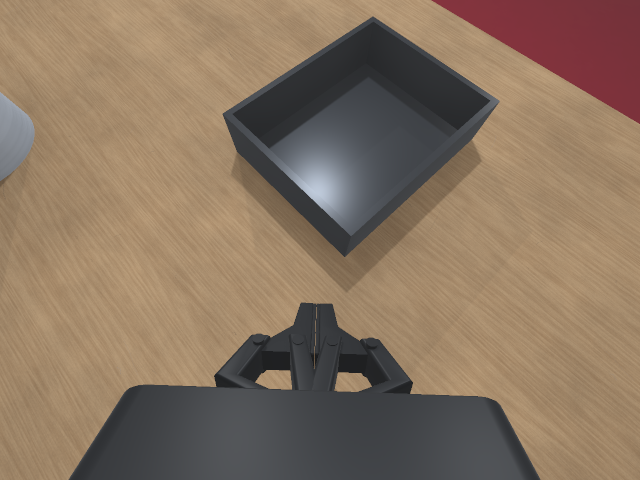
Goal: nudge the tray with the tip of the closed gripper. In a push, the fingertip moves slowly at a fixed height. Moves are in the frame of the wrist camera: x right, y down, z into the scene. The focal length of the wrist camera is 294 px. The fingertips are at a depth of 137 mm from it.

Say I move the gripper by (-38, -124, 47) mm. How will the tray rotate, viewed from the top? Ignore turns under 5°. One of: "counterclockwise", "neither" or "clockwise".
clockwise

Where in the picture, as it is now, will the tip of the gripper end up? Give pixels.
(256, 96)

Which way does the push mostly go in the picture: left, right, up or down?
up

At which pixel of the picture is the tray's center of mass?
(358, 133)

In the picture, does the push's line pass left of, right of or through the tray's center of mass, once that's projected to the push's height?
Left of it
